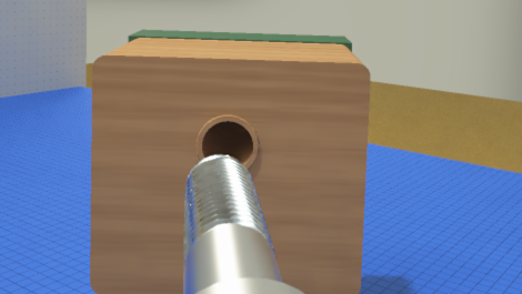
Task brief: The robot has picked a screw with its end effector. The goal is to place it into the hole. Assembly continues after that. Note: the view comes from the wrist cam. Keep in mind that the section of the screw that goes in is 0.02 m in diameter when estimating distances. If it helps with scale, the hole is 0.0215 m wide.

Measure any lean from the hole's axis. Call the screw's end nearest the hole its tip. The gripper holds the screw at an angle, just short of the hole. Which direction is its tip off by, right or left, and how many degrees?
Left, 7 degrees

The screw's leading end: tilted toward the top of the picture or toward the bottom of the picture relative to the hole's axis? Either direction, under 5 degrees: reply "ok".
ok

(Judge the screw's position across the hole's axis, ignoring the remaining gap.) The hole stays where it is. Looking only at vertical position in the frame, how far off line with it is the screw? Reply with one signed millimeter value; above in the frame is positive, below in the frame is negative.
+10 mm

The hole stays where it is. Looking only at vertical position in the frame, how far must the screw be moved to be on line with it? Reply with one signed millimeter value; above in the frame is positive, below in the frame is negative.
-10 mm

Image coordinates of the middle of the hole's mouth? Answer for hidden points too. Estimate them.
(227, 146)

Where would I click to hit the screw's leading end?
(219, 186)

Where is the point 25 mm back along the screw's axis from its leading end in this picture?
(223, 217)

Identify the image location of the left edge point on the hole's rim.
(201, 146)

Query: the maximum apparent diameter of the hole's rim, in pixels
51

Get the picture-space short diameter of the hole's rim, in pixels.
50

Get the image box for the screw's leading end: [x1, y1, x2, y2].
[188, 156, 249, 216]

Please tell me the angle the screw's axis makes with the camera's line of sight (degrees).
18

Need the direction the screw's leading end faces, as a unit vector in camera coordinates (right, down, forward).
[-0.16, -0.09, 0.98]

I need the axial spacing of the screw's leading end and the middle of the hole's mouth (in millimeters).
83

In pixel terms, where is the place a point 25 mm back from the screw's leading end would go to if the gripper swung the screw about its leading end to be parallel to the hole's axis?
(211, 217)

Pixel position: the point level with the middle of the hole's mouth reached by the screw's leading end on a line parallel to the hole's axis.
(234, 122)

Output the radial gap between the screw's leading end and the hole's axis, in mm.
11
